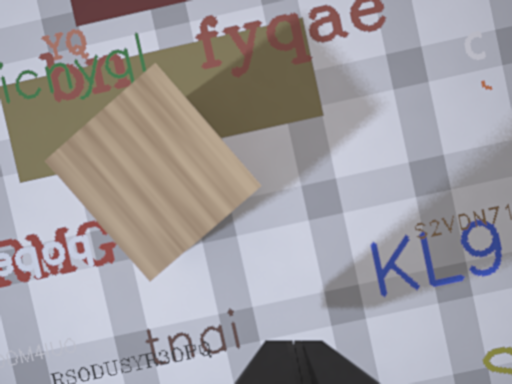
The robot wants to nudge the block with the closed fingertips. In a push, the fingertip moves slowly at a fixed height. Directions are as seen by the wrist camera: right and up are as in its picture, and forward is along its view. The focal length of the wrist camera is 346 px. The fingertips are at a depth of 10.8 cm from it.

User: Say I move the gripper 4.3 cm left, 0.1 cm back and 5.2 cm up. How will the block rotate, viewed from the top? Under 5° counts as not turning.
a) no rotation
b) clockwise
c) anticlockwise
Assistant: b

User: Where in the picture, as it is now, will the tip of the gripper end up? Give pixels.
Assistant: (153, 184)
